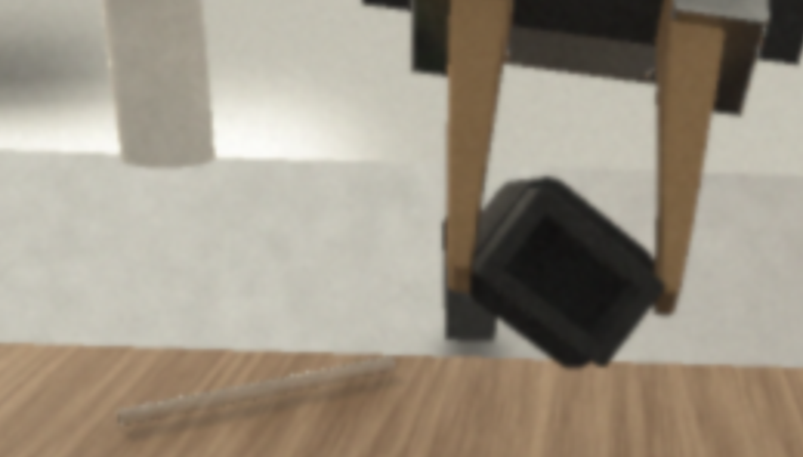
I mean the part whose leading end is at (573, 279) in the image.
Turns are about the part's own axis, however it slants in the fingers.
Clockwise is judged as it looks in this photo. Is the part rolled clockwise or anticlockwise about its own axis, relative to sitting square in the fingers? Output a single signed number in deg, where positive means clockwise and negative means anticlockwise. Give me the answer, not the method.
31

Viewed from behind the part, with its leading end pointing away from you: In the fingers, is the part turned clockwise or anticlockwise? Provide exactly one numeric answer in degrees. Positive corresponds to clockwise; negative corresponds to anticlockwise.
-31

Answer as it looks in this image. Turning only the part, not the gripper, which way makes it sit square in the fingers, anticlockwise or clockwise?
anticlockwise

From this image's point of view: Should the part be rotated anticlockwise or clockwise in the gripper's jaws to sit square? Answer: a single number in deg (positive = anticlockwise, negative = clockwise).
31
